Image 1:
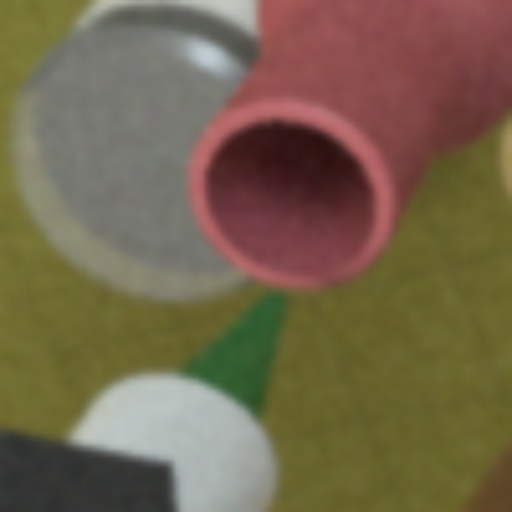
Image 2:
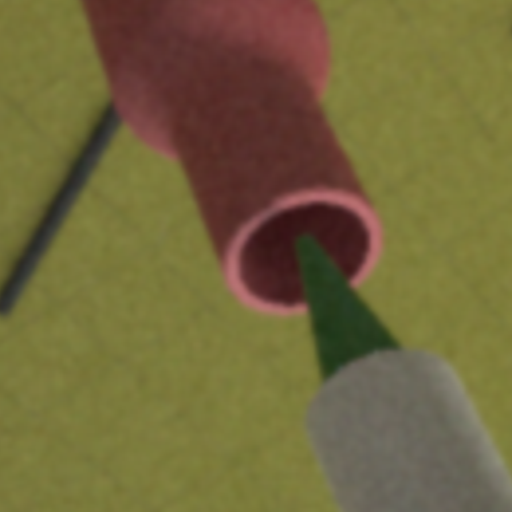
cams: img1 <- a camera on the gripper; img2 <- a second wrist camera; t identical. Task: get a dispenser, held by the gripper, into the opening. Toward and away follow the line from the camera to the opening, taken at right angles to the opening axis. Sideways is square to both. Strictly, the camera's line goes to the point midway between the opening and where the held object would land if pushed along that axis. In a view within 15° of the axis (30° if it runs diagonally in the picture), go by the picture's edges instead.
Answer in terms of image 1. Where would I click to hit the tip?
[278, 298]

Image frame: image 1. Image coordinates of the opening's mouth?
[289, 198]

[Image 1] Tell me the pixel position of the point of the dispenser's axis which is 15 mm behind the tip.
[221, 391]

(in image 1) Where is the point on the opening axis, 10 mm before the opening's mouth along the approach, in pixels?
[253, 255]

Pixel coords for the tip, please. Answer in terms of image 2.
[305, 242]

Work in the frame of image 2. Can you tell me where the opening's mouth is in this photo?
[304, 255]

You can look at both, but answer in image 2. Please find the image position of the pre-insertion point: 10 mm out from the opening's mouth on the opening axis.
[332, 315]

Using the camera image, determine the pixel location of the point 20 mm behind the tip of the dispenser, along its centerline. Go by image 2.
[365, 372]

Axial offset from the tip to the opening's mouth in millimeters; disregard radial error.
5.2 mm

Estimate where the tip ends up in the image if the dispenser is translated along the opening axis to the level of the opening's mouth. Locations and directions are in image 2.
[291, 211]

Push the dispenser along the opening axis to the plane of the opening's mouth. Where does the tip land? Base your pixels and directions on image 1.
[296, 268]

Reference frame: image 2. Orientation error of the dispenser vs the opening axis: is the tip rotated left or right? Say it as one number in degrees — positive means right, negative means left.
0

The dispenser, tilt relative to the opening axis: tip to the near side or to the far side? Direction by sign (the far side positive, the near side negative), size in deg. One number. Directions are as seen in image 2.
0

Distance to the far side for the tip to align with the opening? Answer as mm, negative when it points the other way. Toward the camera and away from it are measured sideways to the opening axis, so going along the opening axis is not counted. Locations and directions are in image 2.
6.8

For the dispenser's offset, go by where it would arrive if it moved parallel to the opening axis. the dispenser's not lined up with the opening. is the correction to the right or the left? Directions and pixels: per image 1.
to the left

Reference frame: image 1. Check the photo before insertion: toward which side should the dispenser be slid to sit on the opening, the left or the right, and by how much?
The left, 3.6 mm
